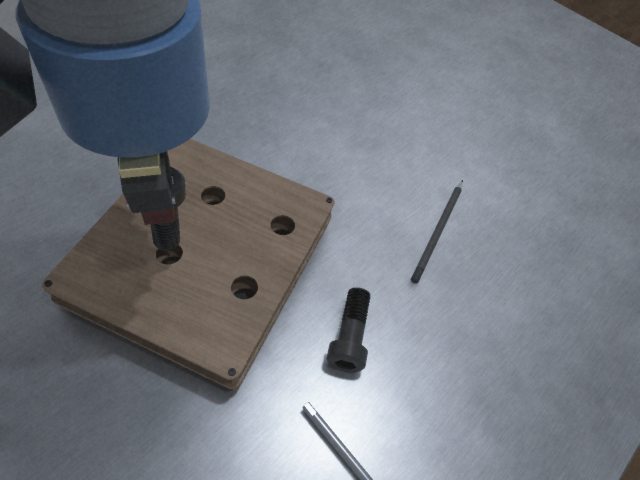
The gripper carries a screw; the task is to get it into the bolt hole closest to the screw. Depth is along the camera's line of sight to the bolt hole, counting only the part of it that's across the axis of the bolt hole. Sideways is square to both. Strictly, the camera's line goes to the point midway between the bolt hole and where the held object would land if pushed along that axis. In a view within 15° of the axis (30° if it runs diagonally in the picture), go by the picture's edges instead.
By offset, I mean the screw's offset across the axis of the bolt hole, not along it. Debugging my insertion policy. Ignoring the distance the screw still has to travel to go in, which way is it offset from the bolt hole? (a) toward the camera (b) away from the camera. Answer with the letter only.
a

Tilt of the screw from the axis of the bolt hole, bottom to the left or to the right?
left

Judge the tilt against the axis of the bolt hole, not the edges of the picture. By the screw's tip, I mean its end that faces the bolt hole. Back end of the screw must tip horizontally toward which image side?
Left

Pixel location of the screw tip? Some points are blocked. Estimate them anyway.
[166, 240]

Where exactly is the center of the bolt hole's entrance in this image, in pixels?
[169, 253]

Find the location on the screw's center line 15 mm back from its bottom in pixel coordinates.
[165, 228]

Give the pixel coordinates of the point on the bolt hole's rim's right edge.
[182, 249]

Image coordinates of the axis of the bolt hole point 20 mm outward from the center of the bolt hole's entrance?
[165, 239]

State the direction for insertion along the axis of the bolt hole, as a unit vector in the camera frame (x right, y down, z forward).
[-0.11, 0.56, 0.82]

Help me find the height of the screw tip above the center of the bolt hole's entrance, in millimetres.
27 mm

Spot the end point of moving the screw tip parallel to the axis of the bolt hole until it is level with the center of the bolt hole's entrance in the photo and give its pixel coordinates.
[171, 259]
